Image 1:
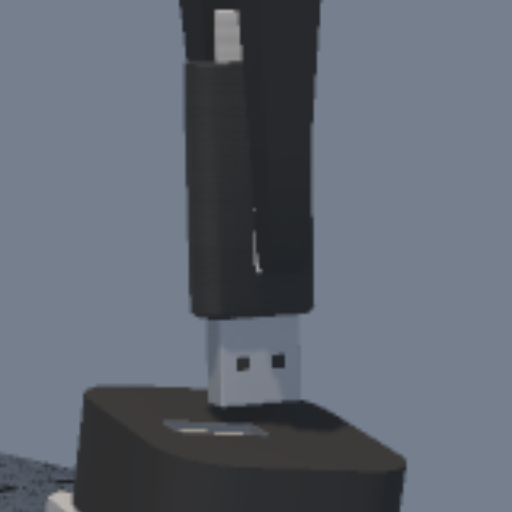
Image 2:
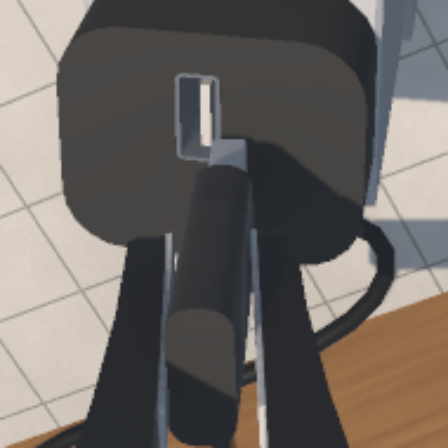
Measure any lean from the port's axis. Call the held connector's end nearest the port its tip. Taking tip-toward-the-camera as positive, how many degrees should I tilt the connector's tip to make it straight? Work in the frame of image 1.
-3 degrees

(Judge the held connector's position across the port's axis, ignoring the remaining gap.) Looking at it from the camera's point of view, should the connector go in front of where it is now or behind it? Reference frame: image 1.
front

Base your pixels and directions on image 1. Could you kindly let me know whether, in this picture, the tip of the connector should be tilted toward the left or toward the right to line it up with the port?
The tip should be tilted toward the left.

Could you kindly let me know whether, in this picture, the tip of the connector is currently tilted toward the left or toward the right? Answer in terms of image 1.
The tip is tilted toward the right.

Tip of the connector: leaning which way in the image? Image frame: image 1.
Right

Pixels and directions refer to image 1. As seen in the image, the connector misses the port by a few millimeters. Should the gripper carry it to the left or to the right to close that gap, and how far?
To the left, 4.7 mm

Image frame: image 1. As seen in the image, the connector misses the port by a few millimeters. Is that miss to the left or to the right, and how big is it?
To the right, 4.7 mm
